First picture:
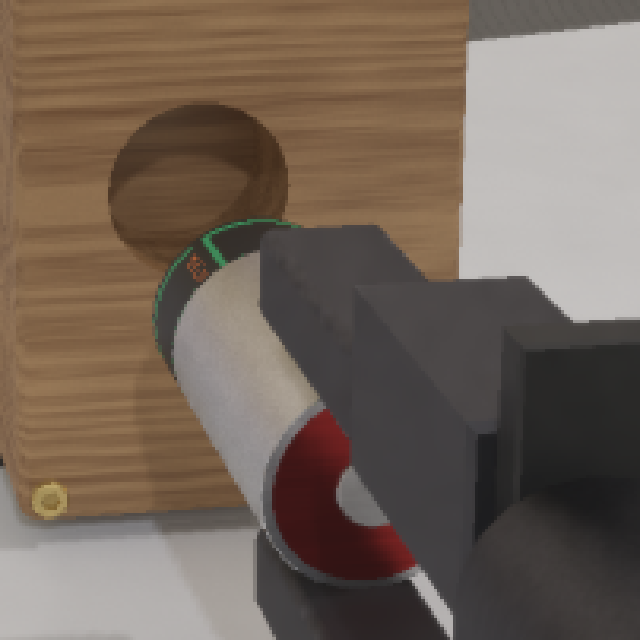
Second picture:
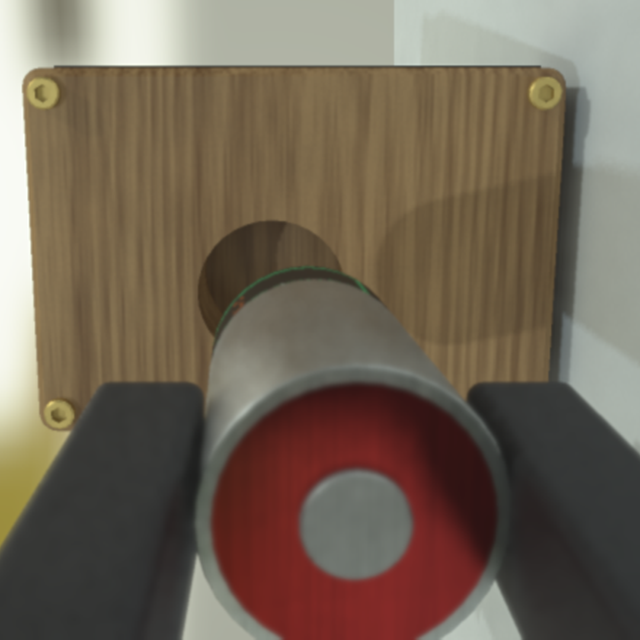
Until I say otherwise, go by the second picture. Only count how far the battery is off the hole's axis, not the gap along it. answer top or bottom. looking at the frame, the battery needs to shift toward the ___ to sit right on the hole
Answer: top
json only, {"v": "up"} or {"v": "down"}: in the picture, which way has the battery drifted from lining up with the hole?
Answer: {"v": "down"}
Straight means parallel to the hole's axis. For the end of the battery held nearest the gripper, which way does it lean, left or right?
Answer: right
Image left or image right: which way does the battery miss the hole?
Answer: Image right
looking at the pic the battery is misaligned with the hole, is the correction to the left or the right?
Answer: to the left
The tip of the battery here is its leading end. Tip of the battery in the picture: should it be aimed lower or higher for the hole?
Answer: higher
